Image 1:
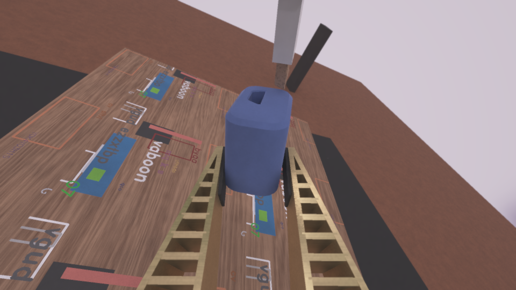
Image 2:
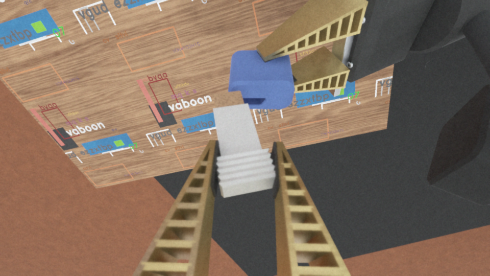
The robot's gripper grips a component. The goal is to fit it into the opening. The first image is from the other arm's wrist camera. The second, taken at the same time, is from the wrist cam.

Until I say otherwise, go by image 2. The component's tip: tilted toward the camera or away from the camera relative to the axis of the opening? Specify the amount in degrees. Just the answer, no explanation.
away, 1°
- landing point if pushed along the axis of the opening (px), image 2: (227, 91)
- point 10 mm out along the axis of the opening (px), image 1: (258, 72)
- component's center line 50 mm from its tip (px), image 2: (244, 169)
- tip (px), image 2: (227, 95)
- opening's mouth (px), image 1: (256, 95)
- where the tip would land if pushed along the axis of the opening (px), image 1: (280, 87)
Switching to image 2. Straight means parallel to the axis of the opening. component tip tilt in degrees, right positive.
-13
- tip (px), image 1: (281, 80)
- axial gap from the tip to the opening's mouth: 3.6 mm
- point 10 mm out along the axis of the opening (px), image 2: (252, 113)
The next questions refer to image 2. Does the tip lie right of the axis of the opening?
no
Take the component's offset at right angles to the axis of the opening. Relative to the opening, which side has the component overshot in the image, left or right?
Left
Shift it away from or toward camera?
Away
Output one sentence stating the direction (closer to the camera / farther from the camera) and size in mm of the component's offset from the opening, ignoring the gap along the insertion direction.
The component is 7.6 mm closer to the camera.
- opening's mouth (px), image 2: (252, 101)
